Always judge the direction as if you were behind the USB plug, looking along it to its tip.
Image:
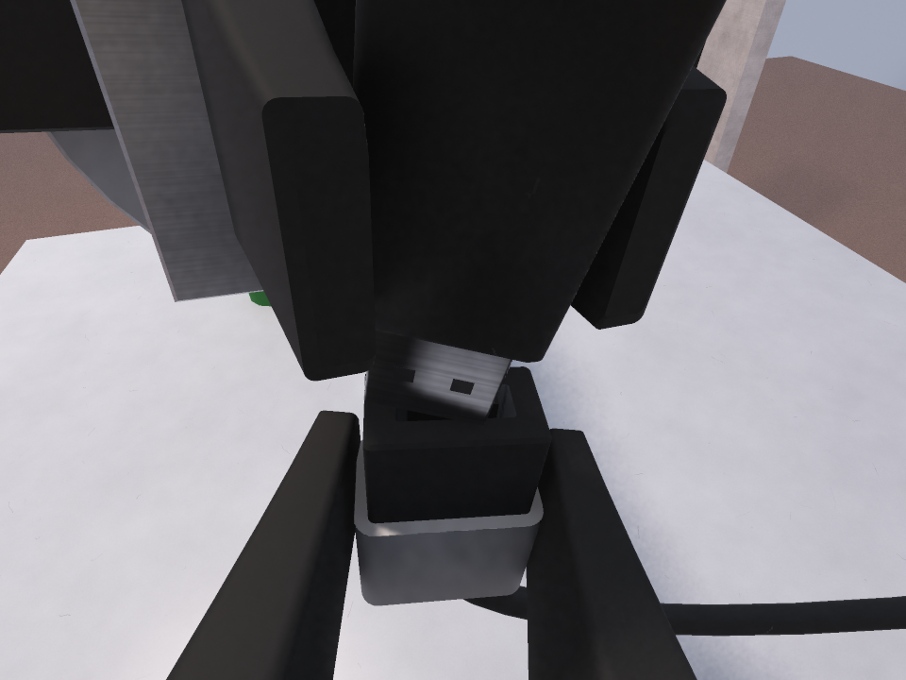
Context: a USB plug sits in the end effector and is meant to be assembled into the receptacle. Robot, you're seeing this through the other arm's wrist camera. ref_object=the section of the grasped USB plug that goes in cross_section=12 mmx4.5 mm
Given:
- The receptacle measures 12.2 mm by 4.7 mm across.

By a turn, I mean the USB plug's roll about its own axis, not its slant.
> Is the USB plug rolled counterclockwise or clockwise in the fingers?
clockwise
